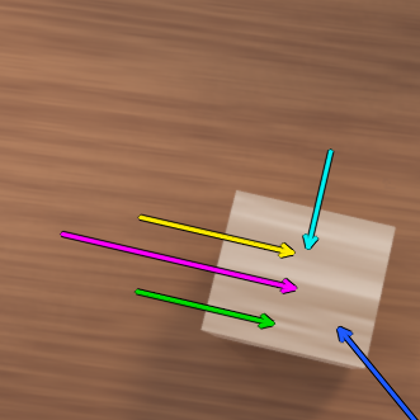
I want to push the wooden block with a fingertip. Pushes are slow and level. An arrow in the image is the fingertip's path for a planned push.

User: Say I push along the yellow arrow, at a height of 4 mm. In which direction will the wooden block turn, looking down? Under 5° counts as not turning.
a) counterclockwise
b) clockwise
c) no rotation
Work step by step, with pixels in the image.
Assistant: The push goes from [140, 217] to [291, 252].
In the image, it goes mostly right.
The center of mass is at [298, 286]. Projected to the push's height, it's at [297, 291].
The push's line passes above the center of mass.
Pushing right, above the center of mass, turns it clockwise.
Answer: b
